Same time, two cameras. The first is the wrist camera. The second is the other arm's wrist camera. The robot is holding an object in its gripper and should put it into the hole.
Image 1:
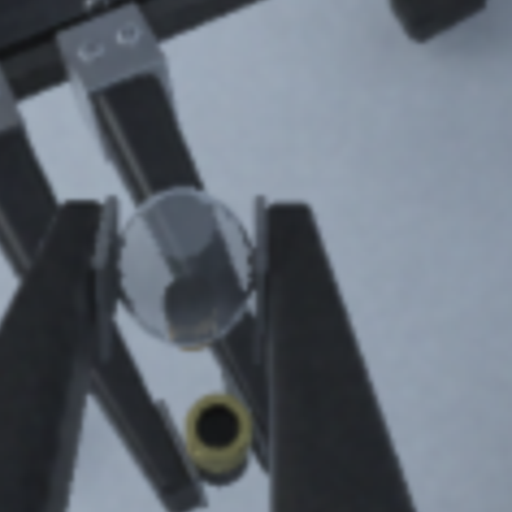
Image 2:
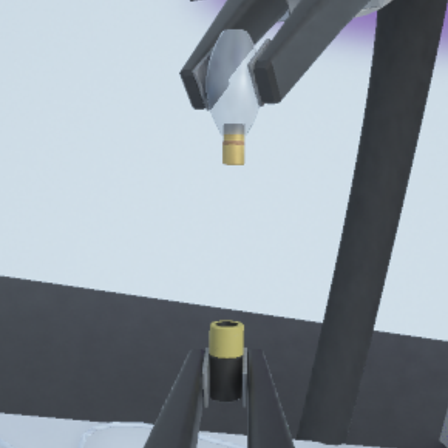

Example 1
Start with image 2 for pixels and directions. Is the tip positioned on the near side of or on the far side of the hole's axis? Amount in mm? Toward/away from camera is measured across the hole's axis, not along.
3 mm to the near side
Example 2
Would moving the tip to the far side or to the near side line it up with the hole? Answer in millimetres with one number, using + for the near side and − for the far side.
-3
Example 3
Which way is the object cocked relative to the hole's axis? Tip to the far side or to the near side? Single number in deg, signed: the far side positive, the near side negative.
2
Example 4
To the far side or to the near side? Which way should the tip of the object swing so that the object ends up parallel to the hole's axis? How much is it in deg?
2° to the near side
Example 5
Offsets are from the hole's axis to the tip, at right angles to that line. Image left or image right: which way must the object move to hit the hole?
Image left
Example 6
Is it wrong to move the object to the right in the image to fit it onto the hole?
Yes
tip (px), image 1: [192, 328]
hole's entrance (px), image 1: [217, 426]
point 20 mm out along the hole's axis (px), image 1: [215, 397]
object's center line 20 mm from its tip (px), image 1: [185, 276]
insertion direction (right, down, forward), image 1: [-0.02, 0.46, 0.89]
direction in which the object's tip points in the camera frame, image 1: [-0.01, 0.49, 0.87]
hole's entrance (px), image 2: [226, 324]
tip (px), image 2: [233, 164]
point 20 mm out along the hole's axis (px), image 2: [227, 260]
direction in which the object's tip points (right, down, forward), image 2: [-0.02, 0.98, 0.17]
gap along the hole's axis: 49 mm
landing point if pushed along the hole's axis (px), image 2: [230, 326]
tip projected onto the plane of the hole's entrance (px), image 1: [201, 412]
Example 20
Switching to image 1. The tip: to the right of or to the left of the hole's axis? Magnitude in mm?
3 mm left
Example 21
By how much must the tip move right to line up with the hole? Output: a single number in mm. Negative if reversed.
3
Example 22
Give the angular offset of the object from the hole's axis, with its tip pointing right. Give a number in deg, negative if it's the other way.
1
